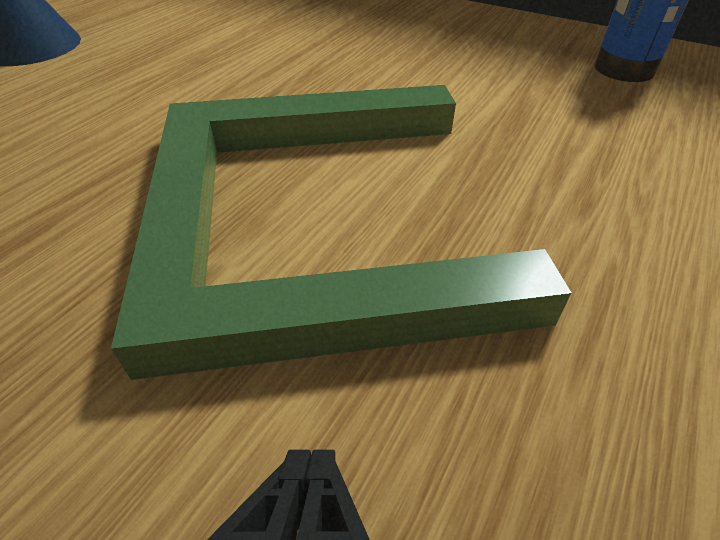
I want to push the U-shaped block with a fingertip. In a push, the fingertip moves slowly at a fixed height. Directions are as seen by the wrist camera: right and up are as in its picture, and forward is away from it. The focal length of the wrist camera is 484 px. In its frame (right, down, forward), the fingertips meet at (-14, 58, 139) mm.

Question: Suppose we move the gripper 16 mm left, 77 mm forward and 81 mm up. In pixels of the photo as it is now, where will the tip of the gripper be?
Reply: (292, 219)

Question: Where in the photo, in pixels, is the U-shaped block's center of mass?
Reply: (288, 198)

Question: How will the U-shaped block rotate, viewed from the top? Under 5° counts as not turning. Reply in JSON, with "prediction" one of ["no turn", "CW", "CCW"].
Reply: {"prediction": "no turn"}

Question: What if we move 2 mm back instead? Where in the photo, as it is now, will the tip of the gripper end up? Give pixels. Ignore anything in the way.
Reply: (310, 474)

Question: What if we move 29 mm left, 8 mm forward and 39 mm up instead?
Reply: (219, 333)

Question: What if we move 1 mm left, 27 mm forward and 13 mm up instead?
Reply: (316, 401)

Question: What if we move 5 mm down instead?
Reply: (310, 490)

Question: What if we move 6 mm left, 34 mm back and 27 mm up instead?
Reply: (267, 413)

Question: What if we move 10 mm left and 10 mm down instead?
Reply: (276, 506)
